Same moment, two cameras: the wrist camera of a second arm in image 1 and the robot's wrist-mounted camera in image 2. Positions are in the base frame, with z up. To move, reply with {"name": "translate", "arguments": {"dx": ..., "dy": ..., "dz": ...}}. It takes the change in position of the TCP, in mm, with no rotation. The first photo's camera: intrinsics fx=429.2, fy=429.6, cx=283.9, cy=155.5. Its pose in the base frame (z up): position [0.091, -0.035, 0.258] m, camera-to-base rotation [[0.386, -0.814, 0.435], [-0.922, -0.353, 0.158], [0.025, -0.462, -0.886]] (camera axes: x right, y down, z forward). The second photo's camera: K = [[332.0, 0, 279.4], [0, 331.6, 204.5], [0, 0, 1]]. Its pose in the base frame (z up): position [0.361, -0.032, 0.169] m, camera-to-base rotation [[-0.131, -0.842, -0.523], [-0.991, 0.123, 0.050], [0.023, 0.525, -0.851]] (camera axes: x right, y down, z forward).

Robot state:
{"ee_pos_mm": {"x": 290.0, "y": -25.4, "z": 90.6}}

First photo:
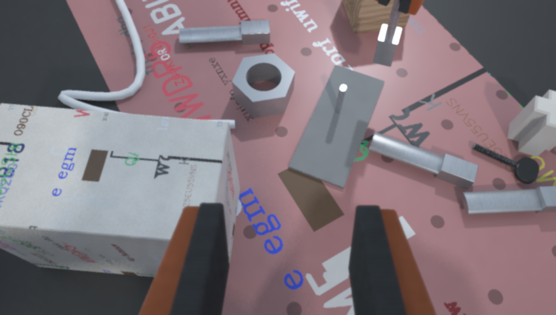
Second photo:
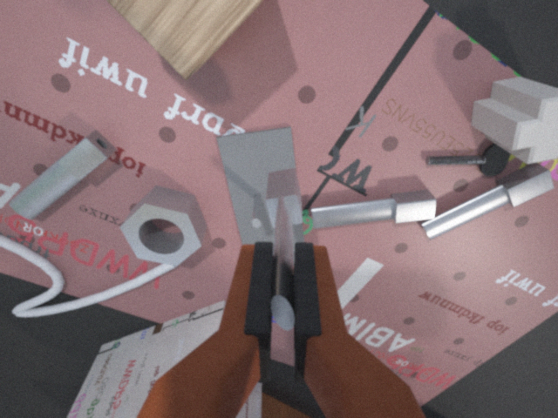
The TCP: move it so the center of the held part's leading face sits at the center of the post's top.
{"name": "translate", "arguments": {"dx": -26.4, "dy": 17.6, "dz": -10.4}}
